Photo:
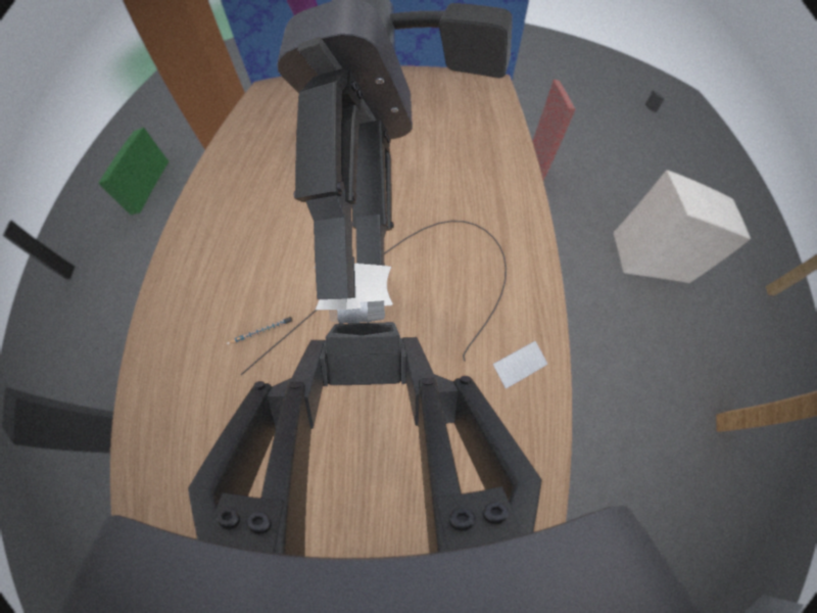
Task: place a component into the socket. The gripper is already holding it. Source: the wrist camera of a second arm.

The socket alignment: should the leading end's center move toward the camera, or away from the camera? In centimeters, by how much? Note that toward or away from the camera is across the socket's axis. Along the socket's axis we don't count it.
Hard to tell from this view: probably between 1.20 cm toward and 0.10 cm away. A closer look or another angle would help.
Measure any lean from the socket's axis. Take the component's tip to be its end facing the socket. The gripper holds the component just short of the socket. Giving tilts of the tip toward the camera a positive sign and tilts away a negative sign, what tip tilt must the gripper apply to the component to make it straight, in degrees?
-4°
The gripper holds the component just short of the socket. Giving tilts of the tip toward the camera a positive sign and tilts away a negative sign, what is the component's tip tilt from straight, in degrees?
+4°
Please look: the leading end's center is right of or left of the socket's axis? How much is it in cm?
left, 0.34 cm
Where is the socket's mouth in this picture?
(363, 328)
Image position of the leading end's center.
(356, 320)
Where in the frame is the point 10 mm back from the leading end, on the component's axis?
(356, 302)
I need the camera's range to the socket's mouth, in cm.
16.4 cm
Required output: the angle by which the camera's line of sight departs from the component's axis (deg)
85 degrees
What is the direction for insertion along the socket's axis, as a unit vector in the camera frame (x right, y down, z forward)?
[0.01, 0.99, 0.11]
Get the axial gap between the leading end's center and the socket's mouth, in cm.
0.32 cm
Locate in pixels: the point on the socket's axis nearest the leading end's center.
(363, 322)
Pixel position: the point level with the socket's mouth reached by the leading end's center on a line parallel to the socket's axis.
(357, 326)
